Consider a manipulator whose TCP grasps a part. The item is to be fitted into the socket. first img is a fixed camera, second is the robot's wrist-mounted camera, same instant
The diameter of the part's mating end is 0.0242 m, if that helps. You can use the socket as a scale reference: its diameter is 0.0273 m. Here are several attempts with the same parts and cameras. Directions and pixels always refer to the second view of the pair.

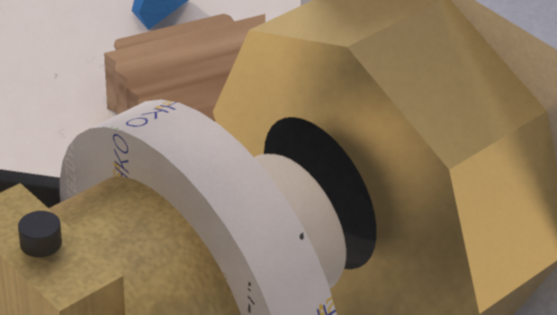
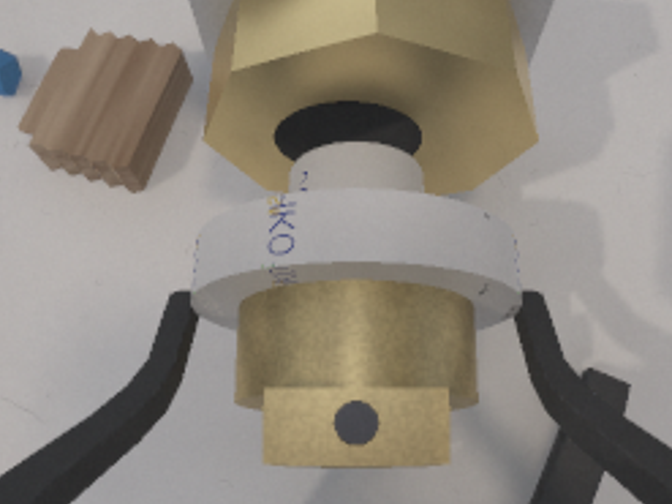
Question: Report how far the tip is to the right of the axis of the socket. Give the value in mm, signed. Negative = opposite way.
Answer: +2

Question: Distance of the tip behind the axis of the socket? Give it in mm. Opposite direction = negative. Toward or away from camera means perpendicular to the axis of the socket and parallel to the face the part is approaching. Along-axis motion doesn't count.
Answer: +1

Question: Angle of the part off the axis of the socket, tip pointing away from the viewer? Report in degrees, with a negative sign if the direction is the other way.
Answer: 0
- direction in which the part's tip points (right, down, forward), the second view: [0.00, -0.93, 0.36]

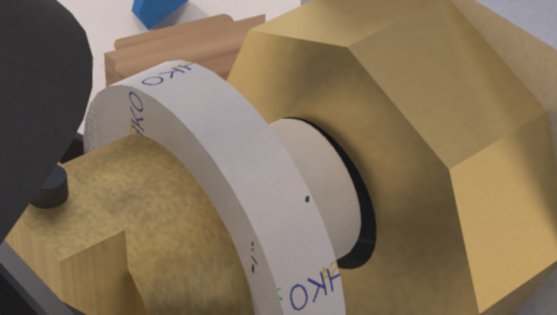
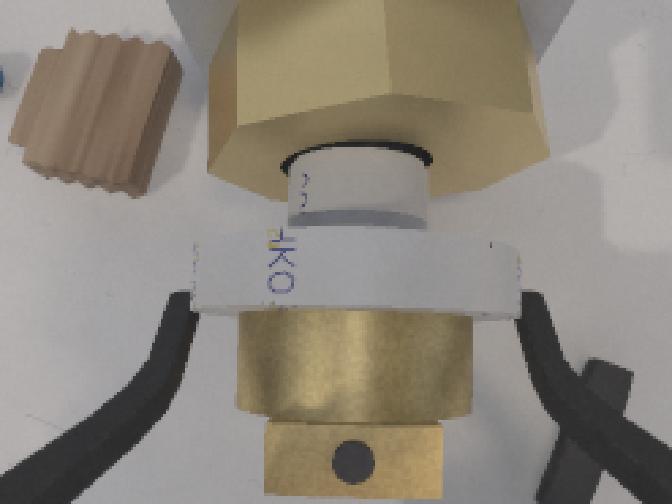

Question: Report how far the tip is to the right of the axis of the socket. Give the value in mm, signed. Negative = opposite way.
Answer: 0

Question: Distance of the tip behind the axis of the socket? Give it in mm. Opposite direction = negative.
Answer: -3

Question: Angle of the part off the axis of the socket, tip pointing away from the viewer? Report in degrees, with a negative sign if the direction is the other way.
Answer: -1
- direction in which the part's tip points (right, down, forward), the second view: [0.02, -0.98, 0.18]

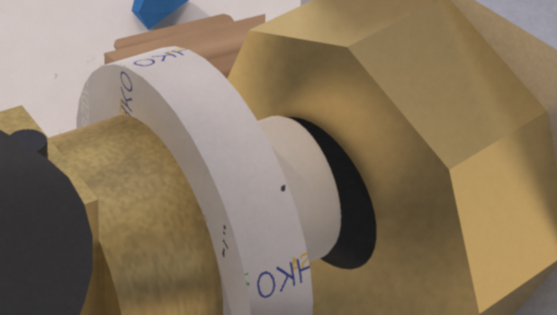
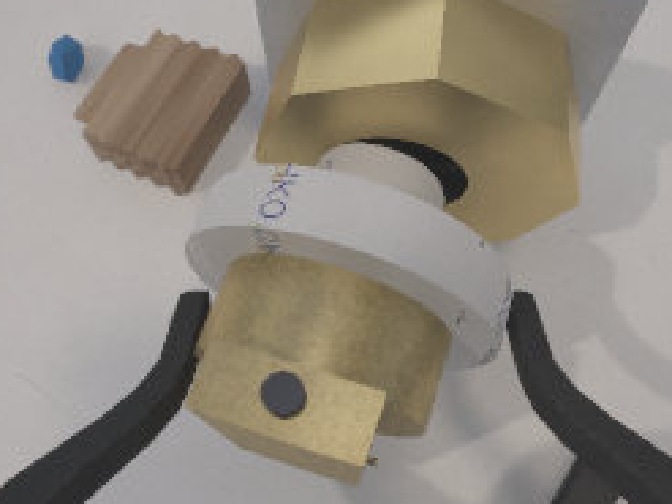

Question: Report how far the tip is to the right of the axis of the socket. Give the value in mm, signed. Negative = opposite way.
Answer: -2

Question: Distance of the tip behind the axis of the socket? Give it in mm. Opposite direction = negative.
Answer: -1

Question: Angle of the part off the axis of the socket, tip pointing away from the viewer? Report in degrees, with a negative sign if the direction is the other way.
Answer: +2
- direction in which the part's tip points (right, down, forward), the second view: [0.30, -0.86, 0.42]
